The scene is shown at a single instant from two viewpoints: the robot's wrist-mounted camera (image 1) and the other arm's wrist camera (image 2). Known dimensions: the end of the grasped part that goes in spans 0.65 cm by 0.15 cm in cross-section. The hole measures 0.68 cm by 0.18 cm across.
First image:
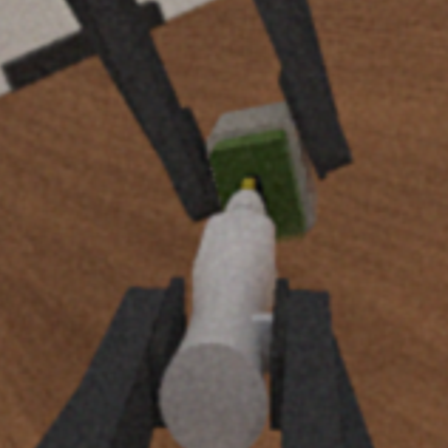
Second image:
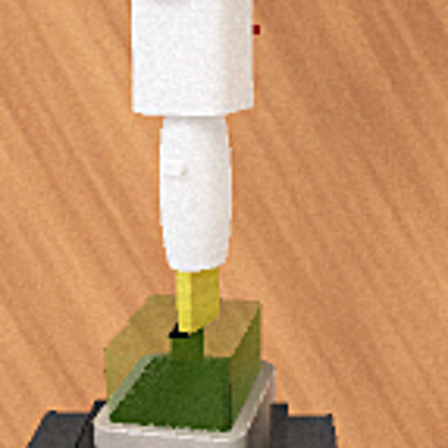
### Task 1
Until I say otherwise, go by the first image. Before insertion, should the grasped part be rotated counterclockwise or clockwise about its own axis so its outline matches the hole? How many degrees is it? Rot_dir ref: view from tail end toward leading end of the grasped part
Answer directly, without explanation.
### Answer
counterclockwise, 12°
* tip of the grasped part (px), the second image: [199, 323]
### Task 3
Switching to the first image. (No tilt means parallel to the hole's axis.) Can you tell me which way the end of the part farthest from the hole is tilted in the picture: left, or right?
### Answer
Right
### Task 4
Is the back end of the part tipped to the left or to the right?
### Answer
right
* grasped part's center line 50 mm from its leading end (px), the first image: [225, 335]
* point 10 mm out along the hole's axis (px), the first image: [252, 213]
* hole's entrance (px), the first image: [257, 195]
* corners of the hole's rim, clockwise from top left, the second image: [186, 313], [203, 314], [187, 338], [169, 336]
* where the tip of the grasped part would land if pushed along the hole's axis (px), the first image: [249, 196]
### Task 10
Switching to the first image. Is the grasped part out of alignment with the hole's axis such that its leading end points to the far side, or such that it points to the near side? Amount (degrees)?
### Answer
near side, 2°
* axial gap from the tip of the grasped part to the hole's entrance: 0.3 mm
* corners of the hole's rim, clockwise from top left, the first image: [247, 177], [258, 175], [267, 214], [256, 216]
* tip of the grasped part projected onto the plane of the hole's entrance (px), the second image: [199, 326]
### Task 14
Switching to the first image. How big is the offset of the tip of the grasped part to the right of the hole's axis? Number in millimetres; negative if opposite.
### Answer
-1.3
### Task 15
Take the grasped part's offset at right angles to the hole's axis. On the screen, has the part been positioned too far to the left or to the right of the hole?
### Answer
It has been positioned too far to the left.
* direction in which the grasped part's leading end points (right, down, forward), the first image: [0.02, -0.19, 0.98]
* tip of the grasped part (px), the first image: [248, 196]
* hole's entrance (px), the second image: [186, 325]
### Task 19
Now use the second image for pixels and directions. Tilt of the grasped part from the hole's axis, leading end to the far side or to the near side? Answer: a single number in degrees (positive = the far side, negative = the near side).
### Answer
-3
